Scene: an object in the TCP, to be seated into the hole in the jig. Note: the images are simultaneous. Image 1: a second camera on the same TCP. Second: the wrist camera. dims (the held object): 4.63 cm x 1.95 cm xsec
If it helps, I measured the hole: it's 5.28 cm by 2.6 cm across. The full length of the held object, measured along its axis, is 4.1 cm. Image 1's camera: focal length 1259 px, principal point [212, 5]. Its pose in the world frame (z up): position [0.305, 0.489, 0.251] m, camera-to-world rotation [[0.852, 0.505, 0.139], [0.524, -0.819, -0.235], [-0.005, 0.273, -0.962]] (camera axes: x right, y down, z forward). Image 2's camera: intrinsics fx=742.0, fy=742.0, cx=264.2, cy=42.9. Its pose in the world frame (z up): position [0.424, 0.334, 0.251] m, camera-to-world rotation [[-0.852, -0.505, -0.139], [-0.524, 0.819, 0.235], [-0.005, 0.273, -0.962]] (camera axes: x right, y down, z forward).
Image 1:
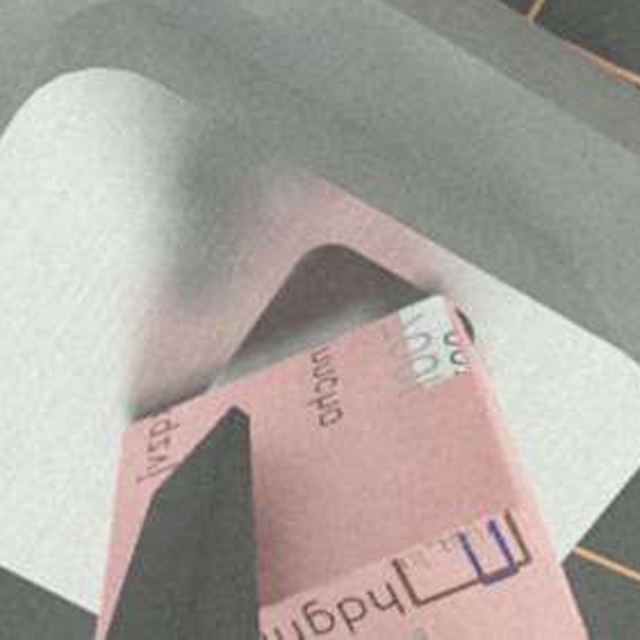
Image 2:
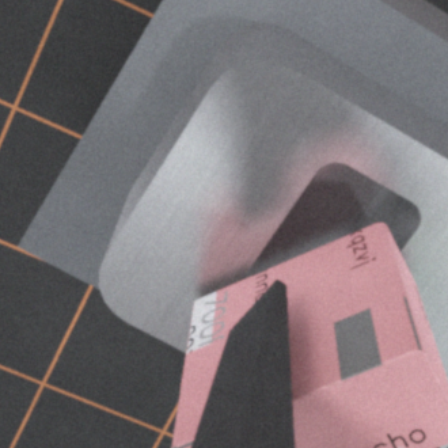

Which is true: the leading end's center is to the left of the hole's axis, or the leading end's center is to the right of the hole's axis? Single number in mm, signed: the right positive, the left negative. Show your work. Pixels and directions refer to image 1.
Leading end at [310, 421], hole at [293, 432]
Gap along the axis ≈ 2.6 mm
Pushed straight in, it lands at [308, 410]
Its miss has a component of 17.5 px to the right
Scale that way ≈ 7.6 px/mm
Offset = 17.5 / 7.6 = 2.3 mm
=> 2.3
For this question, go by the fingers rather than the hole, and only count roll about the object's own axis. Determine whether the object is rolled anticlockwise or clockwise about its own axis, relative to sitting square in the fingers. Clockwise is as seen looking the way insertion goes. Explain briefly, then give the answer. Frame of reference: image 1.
Across its leading end, its midline runs from [150, 488] to [475, 352]
Square in the fingers, that would run from [199, 540] to [427, 295]
So it's rolled about 26° clockwise
=> clockwise
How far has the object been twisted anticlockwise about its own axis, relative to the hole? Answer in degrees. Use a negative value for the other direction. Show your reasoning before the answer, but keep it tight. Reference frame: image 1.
Across its leading end, its midline runs from [150, 488] to [475, 352]
Matched to the hole, that would run from [216, 550] to [410, 284]
So it's rolled about 32° clockwise
=> -32
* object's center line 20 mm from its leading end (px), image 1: [322, 525]
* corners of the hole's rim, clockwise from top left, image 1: [319, 230], [489, 327], [270, 616], [107, 532]
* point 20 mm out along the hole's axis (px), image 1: [303, 535]
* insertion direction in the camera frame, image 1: [0.01, -0.27, 0.96]
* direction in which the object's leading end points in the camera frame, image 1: [0.01, -0.27, 0.96]
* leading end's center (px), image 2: [305, 296]
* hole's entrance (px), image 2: [313, 275]
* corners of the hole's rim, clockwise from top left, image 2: [329, 154], [430, 212], [299, 386], [203, 335]
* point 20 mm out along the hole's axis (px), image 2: [319, 334]
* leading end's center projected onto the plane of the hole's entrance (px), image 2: [304, 289]
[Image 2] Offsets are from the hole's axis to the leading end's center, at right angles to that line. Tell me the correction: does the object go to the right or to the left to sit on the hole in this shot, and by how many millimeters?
To the right, 2.3 millimeters
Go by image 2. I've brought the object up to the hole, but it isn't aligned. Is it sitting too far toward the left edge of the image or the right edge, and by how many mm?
The left edge, 2.3 mm
